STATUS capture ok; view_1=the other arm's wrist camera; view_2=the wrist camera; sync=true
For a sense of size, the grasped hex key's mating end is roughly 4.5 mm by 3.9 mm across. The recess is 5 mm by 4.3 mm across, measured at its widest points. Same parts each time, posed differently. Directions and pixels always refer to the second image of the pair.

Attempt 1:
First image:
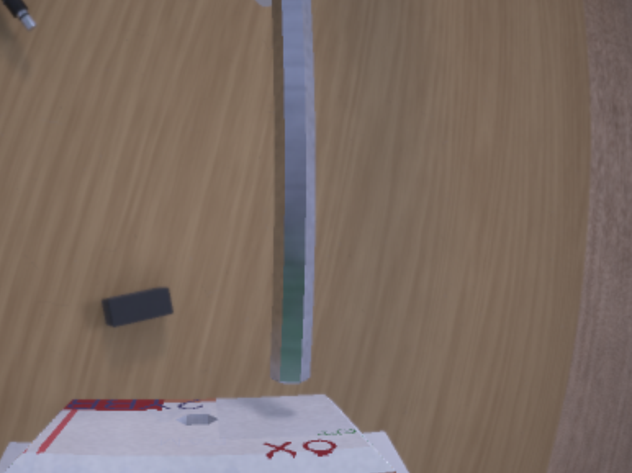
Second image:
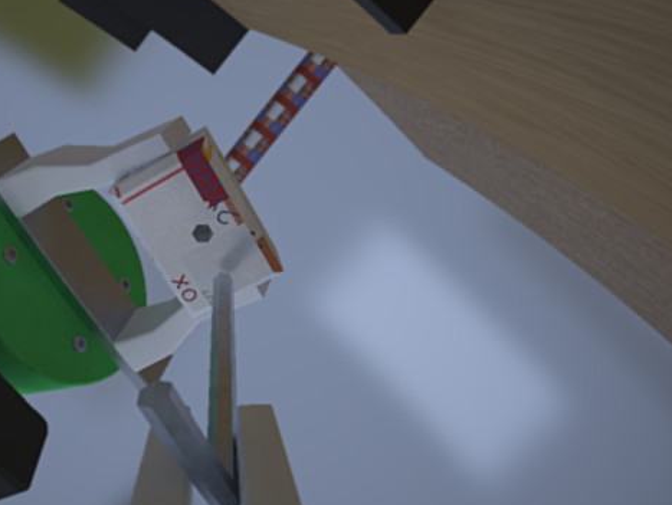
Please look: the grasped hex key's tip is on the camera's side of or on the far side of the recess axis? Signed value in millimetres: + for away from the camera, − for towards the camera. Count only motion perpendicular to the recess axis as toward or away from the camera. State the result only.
10
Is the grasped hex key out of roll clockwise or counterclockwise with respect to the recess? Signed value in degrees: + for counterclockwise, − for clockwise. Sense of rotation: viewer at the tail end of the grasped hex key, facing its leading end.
-8

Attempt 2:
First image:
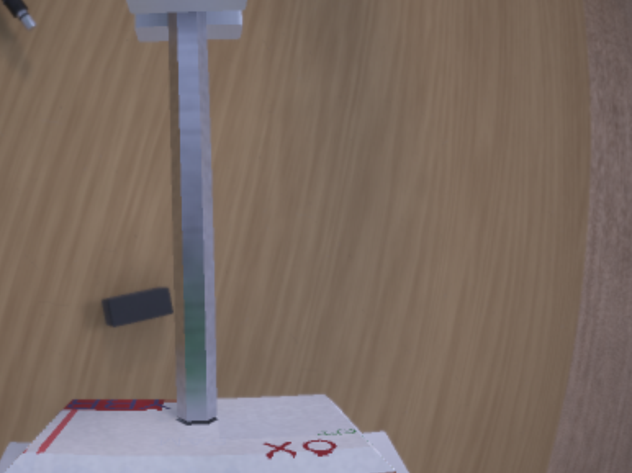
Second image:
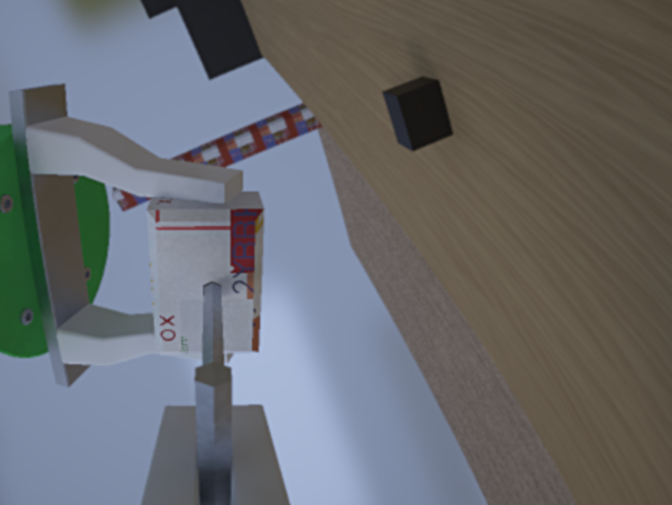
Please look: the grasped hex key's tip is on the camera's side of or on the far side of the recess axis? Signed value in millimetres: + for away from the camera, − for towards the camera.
0
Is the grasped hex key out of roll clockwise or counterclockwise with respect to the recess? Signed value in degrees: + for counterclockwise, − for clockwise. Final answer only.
0

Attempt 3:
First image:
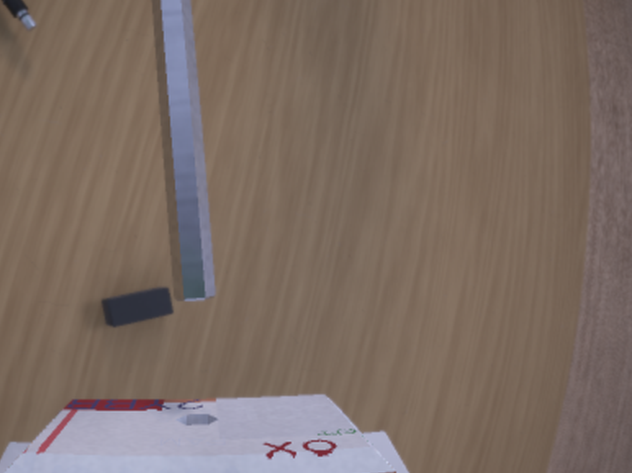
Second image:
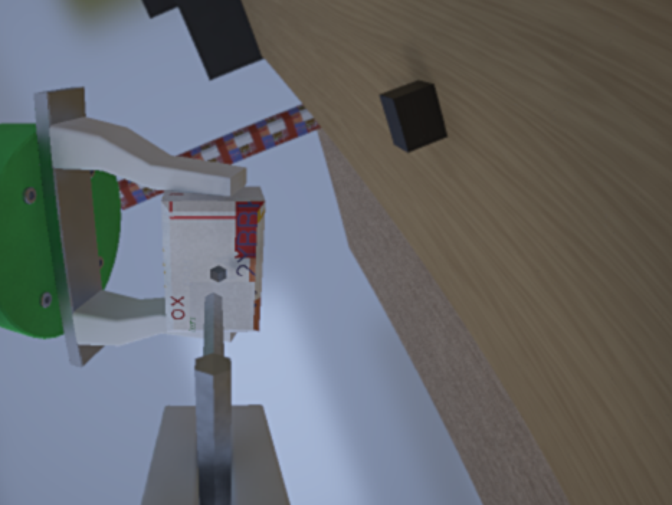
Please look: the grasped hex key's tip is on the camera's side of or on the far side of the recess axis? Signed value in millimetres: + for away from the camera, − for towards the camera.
0
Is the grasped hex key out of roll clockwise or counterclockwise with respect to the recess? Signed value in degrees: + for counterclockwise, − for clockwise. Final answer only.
1

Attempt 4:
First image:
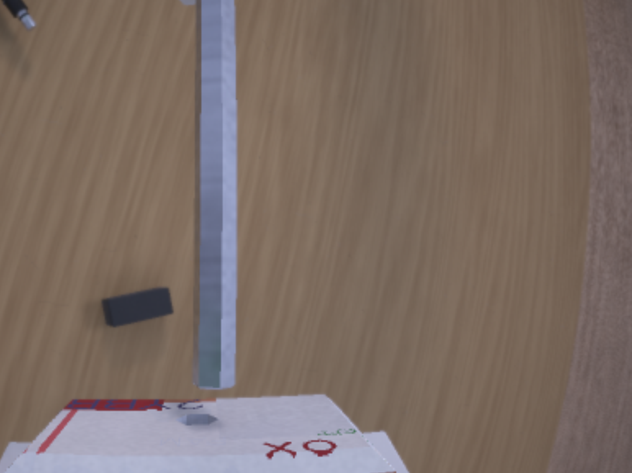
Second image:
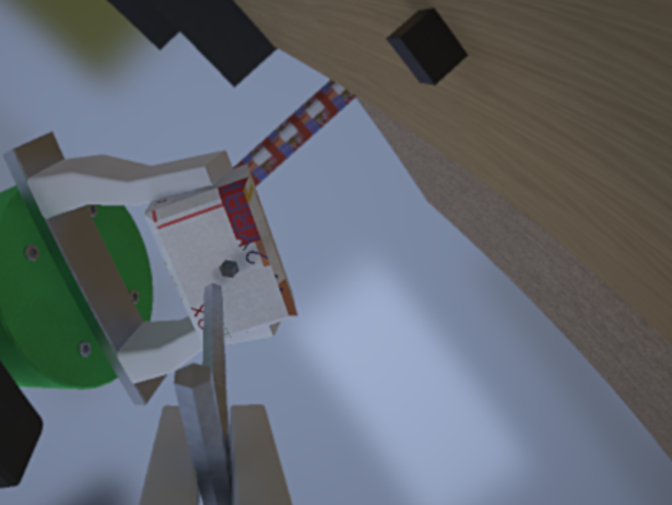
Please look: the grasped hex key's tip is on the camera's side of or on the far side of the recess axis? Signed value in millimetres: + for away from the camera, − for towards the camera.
3
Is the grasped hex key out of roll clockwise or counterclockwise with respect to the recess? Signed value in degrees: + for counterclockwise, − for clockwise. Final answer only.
-13

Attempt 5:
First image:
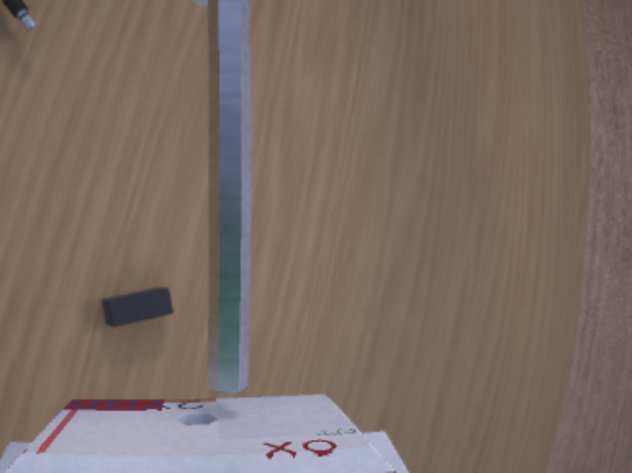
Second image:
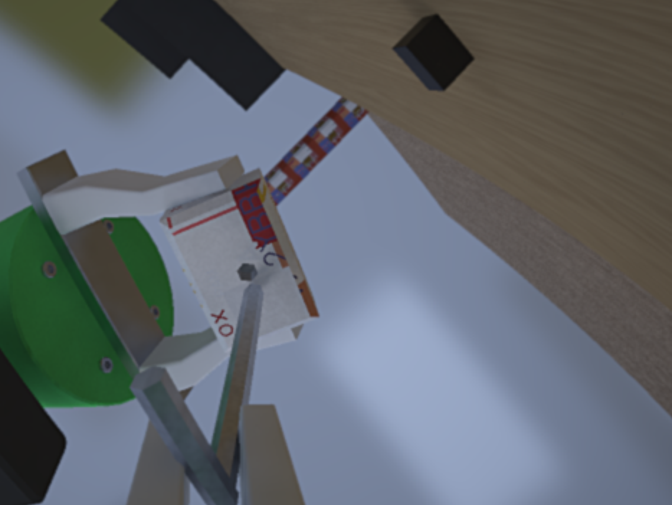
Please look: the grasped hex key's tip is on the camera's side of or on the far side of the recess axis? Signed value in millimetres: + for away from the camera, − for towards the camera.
3
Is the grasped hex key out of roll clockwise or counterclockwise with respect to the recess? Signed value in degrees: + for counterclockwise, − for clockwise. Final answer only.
-2
